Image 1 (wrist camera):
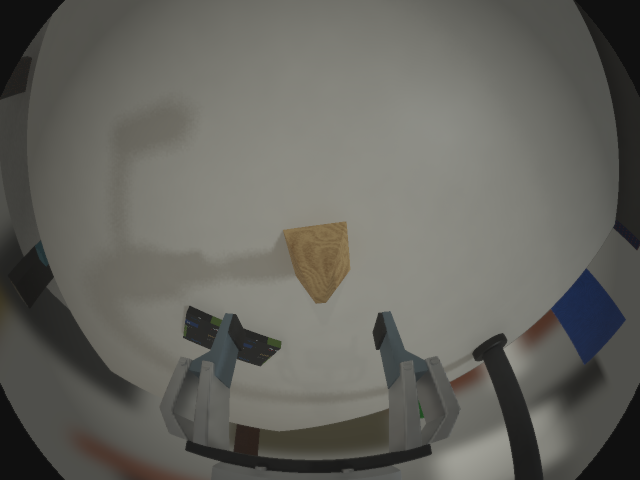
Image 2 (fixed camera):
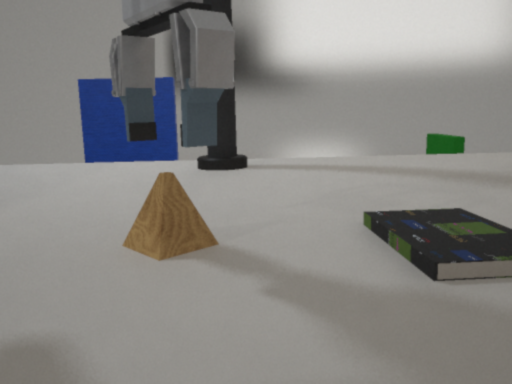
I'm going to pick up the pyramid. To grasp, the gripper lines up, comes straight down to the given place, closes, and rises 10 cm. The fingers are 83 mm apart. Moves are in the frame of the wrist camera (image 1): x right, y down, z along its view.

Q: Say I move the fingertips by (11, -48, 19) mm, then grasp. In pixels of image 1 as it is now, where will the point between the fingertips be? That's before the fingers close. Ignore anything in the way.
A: (324, 245)

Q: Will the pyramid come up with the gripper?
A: No.
